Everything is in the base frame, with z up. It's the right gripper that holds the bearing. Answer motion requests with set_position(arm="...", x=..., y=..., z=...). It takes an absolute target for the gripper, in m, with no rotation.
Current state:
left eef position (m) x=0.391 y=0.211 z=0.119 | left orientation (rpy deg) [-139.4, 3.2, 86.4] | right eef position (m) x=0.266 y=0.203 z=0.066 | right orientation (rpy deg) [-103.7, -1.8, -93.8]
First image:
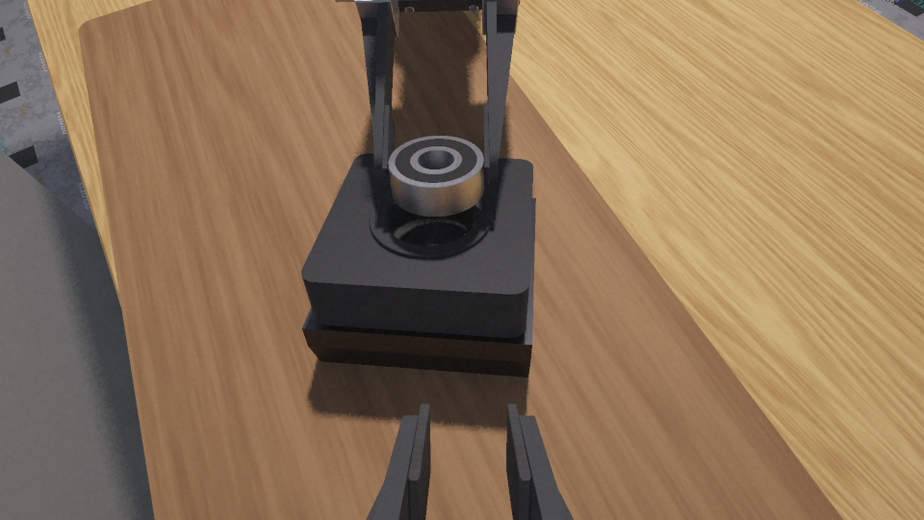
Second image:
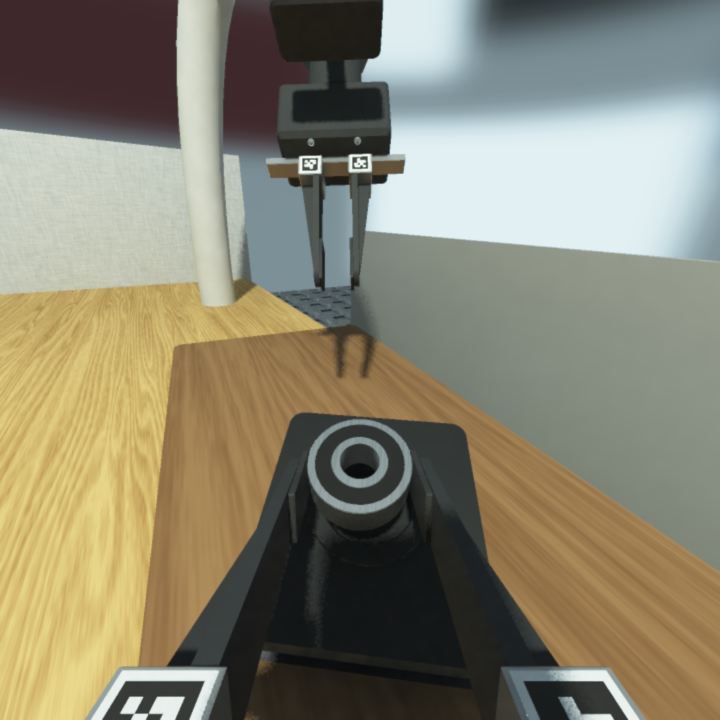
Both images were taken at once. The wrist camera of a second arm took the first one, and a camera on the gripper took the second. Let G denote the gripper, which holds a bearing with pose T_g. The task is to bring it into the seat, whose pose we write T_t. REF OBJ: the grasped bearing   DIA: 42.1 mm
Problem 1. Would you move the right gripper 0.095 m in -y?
set_position(arm="right", x=0.266, y=0.108, z=0.066)
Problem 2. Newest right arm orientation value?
[-103.7, -1.8, -93.8]
